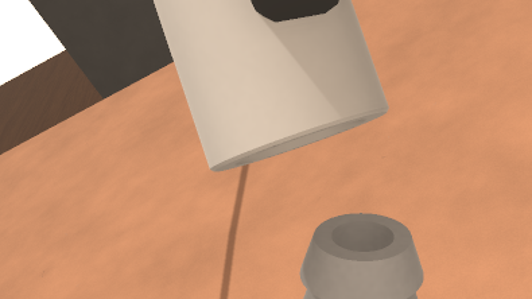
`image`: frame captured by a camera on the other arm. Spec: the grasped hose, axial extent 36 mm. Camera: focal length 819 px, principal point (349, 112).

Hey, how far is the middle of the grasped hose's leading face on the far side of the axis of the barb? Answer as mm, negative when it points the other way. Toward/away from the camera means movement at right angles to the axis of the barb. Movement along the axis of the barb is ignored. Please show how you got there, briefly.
Leading end at (301, 142), barb at (362, 235)
Gap along the axis ≈ 10.2 mm
Pushed straight on, it lands at (301, 242)
Its miss has a component of 7.1 px to the near side
Scale that way ≈ 5.18 px/mm
Offset = 7.1 / 5.18 = 1.4 mm
Final answer: -1.4
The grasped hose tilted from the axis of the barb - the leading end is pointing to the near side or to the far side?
Near side
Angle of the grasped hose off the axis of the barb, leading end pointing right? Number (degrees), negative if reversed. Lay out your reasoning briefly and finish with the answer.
Leading end at (301, 142)
10 mm back along its center line: (265, 38)
If it were straight, that would be at (300, 34)
The difference has a component of 38.2 px left
At about 11.35 px/mm, that's 38.2 / 11.35 = 3.4 mm
Its tail end leans asin(3.4 / 10) = 20° that way, so its leading end points right
Final answer: 20
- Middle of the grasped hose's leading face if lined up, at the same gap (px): (365, 136)
